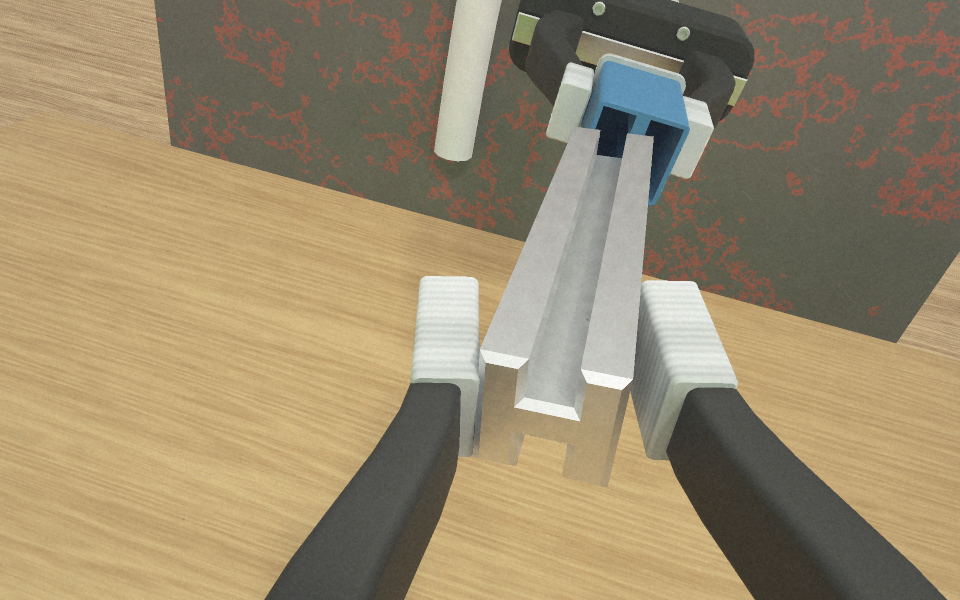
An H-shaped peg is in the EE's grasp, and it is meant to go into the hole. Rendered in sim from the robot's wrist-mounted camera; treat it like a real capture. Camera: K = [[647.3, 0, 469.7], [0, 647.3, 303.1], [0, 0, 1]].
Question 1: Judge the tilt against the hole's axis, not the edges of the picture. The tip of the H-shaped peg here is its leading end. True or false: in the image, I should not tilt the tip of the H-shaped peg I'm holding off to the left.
False
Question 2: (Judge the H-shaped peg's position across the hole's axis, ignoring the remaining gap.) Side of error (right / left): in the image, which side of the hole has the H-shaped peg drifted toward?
Left
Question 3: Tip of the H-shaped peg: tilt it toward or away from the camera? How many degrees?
Toward, 3°
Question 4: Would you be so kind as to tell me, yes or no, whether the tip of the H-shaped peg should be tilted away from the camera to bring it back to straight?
No
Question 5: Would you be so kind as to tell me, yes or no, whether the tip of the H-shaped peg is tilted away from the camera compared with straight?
Yes
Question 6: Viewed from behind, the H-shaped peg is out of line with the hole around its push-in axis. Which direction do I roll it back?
Clockwise
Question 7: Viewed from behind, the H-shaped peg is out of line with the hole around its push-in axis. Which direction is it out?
Counterclockwise
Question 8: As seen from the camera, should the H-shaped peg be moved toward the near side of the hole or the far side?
far
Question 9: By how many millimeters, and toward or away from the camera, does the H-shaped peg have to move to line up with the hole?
2.5 mm away from the camera.
